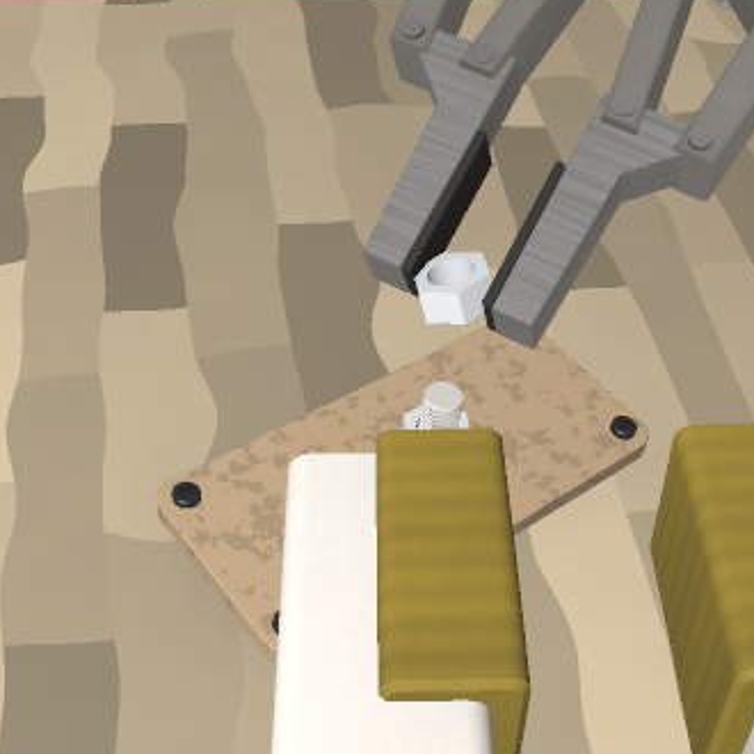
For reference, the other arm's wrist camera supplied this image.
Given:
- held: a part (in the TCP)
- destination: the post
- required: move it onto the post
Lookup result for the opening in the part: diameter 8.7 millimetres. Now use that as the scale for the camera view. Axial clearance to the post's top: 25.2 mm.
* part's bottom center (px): [458, 304]
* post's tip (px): [444, 395]
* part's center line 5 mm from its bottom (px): [453, 280]
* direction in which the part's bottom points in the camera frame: [0.26, 0.81, 0.53]
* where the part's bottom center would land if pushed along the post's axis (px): [440, 400]

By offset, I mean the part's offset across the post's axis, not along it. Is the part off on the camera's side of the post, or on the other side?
the camera's side

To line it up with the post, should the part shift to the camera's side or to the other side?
the other side

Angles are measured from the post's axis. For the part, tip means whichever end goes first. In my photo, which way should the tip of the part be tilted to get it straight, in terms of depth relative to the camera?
Away from the camera

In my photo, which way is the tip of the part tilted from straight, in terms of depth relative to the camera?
Toward the camera

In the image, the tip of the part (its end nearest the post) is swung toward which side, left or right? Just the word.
right

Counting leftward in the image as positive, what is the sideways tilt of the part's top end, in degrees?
20°
